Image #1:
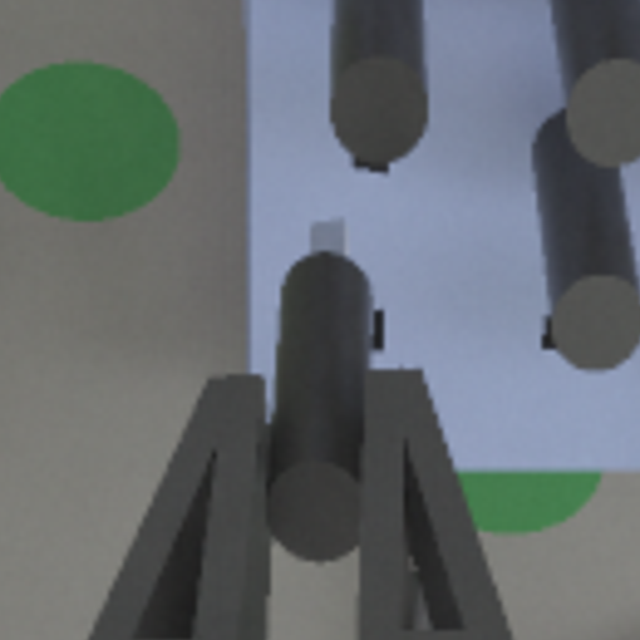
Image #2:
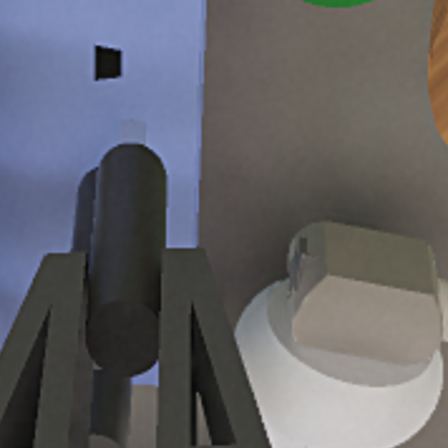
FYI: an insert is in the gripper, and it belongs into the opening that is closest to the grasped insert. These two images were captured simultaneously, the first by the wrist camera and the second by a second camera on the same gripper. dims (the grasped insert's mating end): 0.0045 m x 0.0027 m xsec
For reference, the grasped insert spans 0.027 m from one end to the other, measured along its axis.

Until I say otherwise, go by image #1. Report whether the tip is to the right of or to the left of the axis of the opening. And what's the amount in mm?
Left, 3.3 mm
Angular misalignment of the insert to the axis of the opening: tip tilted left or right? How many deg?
Right, 1°
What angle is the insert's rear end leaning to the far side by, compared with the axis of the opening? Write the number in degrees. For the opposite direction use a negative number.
+1
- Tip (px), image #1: [329, 239]
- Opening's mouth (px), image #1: [371, 150]
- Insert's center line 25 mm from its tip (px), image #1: [318, 484]
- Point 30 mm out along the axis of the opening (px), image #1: [374, 412]
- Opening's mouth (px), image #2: [108, 63]
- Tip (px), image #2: [134, 134]
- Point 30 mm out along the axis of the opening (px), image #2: [88, 268]
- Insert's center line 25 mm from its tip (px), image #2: [125, 317]
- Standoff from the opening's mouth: 11.3 mm
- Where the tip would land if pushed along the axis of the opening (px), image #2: [139, 64]
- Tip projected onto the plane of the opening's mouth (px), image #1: [330, 150]
